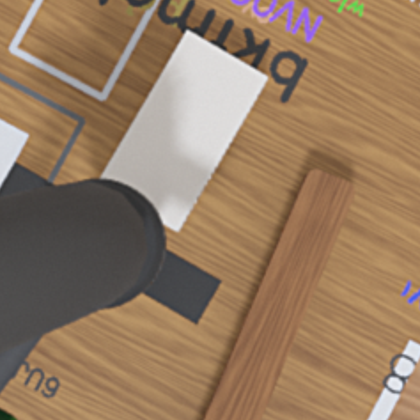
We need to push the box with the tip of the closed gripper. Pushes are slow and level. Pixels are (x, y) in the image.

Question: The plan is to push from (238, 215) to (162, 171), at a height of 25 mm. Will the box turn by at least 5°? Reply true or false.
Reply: true
